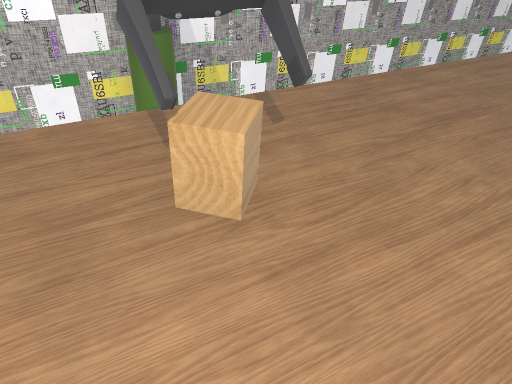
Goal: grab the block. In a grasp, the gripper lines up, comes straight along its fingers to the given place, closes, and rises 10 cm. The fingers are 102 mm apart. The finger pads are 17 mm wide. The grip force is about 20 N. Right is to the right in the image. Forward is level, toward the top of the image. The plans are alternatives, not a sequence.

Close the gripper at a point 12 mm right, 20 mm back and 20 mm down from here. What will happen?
It slips out of the fingers as they lift.

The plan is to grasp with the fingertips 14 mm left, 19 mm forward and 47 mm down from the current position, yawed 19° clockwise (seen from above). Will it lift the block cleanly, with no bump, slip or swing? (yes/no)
yes

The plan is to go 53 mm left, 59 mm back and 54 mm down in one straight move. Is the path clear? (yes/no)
no

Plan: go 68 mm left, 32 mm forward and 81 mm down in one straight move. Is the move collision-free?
Yes.
